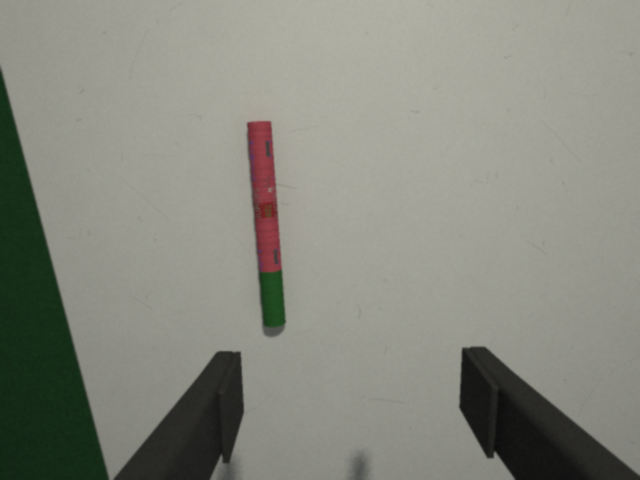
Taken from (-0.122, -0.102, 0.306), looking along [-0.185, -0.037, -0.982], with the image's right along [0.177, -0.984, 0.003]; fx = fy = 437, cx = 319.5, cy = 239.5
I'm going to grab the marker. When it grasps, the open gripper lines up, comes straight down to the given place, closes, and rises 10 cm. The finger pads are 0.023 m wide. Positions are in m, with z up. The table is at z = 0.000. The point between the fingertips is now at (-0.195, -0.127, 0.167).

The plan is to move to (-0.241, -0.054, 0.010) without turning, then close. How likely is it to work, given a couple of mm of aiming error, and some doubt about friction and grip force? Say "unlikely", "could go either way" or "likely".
unlikely
